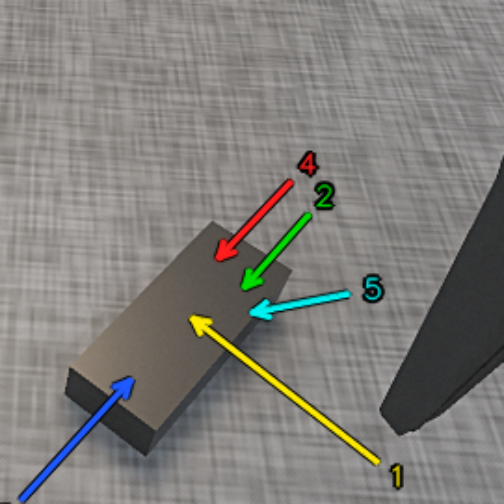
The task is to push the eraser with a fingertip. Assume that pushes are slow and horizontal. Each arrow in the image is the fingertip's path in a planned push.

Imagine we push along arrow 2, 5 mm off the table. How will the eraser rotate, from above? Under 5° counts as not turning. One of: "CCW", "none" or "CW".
none
